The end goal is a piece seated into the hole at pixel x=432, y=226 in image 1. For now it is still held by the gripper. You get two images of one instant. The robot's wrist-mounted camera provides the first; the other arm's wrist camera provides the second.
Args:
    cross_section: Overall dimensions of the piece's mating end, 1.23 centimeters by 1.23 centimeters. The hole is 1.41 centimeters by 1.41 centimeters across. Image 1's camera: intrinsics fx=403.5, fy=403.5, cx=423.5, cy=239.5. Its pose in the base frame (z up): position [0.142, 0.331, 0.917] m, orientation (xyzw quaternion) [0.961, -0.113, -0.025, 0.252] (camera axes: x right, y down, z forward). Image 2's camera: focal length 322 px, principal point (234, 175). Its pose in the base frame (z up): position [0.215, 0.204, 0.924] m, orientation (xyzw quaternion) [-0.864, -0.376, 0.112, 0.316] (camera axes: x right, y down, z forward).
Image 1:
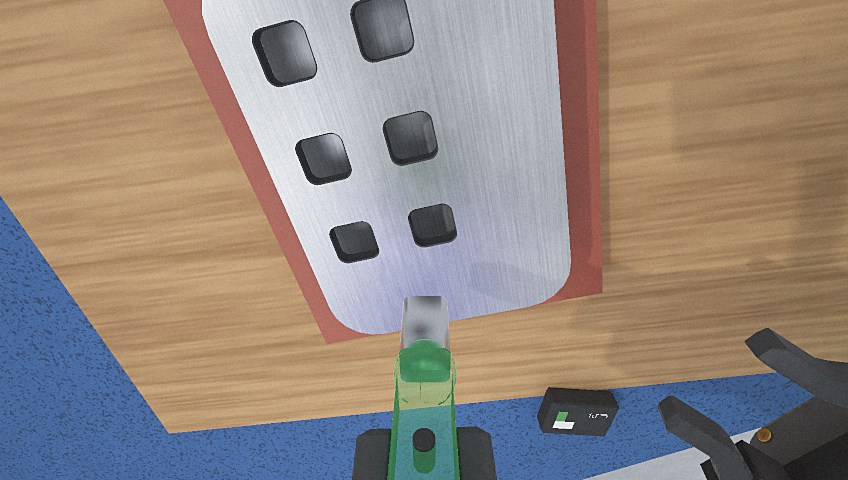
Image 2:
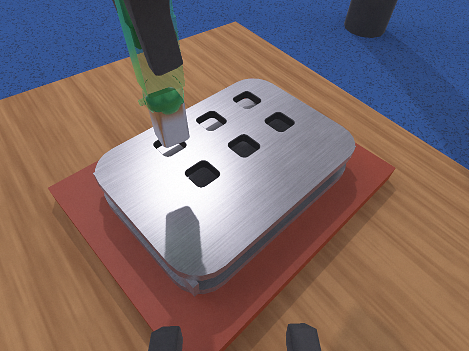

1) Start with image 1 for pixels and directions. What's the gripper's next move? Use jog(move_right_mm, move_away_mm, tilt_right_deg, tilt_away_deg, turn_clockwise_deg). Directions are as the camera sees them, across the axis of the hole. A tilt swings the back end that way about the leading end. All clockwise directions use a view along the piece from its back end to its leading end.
jog(3.3, -11.9, 1, -3, -13)
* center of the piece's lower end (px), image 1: (425, 311)
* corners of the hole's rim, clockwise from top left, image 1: (407, 212), (449, 203), (457, 239), (417, 248)
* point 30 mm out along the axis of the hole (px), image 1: (435, 277)
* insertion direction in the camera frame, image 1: [-0.01, -0.49, 0.87]
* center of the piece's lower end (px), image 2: (172, 135)
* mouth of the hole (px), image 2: (202, 173)
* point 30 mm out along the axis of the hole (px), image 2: (200, 130)
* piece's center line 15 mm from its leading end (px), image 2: (166, 108)
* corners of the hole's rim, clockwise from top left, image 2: (182, 172), (204, 158), (221, 174), (200, 188)
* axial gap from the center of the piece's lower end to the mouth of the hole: 30 mm
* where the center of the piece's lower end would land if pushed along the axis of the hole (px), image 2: (178, 178)
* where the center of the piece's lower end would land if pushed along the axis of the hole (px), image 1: (424, 256)

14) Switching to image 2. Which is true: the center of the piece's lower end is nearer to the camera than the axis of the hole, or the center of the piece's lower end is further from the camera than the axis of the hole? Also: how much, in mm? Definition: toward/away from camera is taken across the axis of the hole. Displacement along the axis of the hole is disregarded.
2 mm nearer
